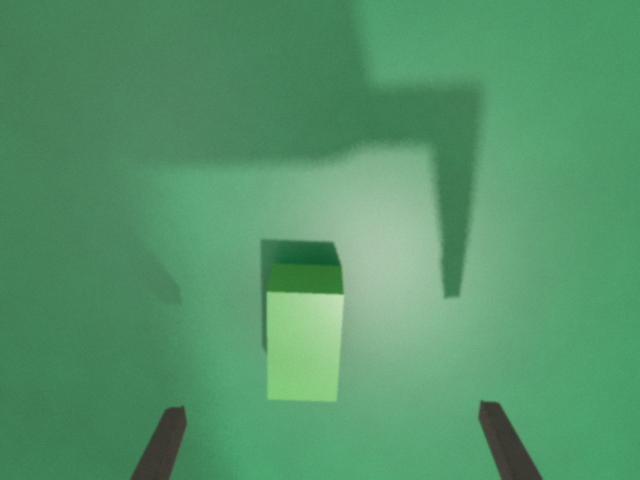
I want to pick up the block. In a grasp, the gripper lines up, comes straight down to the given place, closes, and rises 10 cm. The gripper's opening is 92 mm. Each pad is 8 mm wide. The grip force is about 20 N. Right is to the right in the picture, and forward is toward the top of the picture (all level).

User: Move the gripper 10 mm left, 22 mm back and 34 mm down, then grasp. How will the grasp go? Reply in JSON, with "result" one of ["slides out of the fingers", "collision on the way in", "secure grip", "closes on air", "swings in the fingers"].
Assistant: {"result": "closes on air"}

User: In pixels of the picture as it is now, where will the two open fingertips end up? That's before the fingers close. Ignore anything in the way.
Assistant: [188, 394] and [422, 389]

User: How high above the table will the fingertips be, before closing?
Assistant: 7 mm

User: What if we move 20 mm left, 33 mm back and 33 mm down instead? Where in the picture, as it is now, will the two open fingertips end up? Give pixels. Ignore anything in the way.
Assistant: [165, 416] and [395, 412]

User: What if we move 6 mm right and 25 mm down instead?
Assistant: [218, 364] and [476, 359]
